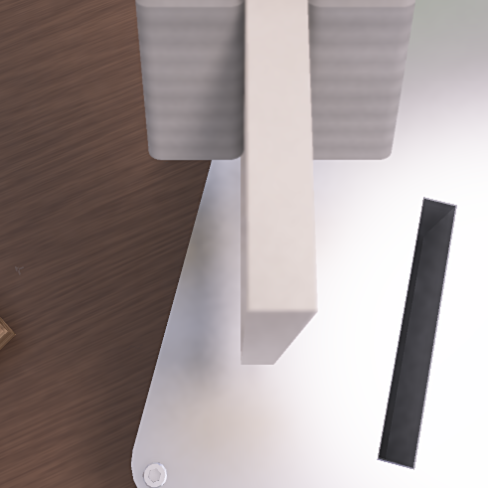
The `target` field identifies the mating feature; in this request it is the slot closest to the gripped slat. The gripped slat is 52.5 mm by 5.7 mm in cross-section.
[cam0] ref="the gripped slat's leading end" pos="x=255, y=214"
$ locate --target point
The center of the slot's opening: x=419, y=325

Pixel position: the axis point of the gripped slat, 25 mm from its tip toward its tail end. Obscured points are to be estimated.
x=259, y=178

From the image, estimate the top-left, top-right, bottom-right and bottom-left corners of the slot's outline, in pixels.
x=424, y=198, x=456, y=205, x=413, y=468, x=378, y=458

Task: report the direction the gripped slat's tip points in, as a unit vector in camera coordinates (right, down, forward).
[0.00, 0.35, 0.94]

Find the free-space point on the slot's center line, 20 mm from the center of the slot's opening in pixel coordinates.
x=442, y=315

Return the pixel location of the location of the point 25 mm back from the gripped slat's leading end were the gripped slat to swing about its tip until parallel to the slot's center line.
x=259, y=178

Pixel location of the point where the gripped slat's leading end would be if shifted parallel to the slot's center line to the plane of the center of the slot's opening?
x=253, y=242

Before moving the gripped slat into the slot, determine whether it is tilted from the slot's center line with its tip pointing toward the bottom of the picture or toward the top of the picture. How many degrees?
0°

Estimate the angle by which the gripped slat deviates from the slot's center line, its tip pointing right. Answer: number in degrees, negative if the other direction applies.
0

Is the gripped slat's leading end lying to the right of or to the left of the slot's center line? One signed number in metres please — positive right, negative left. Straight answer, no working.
-0.0342

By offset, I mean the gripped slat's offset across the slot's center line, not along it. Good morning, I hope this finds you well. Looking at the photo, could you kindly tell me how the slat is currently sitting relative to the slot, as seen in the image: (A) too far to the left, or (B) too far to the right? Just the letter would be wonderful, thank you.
A

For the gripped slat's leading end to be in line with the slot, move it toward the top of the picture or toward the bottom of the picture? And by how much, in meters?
Down, 0.0172 m

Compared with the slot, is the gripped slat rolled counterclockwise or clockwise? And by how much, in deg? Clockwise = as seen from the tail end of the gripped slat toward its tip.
Counterclockwise, 14°

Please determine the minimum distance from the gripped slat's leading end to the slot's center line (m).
0.0383 m
